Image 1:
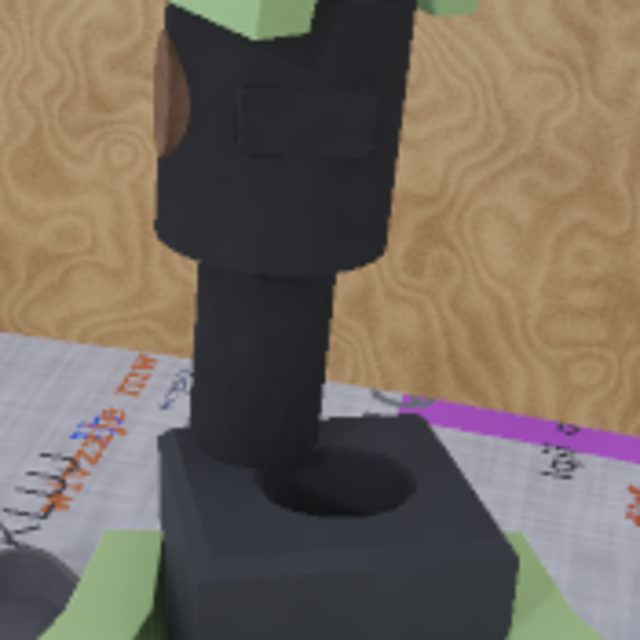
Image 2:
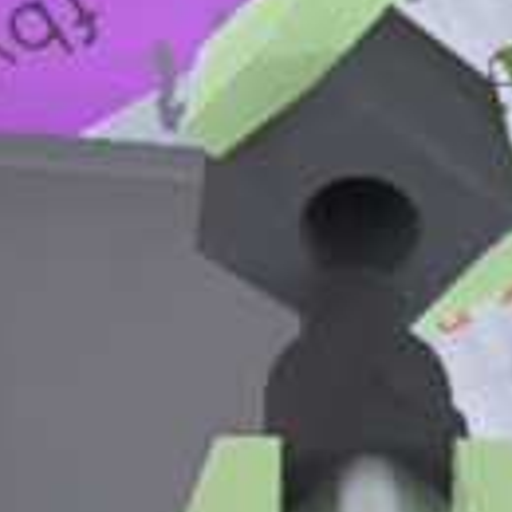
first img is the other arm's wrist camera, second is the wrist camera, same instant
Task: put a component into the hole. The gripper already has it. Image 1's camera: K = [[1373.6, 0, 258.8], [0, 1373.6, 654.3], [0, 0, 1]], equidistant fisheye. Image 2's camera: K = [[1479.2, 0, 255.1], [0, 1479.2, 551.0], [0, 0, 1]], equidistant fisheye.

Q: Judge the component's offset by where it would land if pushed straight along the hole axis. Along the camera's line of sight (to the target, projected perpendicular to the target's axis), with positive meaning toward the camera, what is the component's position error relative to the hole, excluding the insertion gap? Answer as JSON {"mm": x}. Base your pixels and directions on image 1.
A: {"mm": -7.6}
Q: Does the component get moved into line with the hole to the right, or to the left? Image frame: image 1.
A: right
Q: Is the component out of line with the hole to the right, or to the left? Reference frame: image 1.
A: left
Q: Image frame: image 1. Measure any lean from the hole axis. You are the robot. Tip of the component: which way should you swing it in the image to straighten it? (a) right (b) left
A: a
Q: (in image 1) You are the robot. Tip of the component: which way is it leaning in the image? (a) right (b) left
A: b
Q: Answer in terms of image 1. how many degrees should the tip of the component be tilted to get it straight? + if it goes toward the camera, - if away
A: +4°
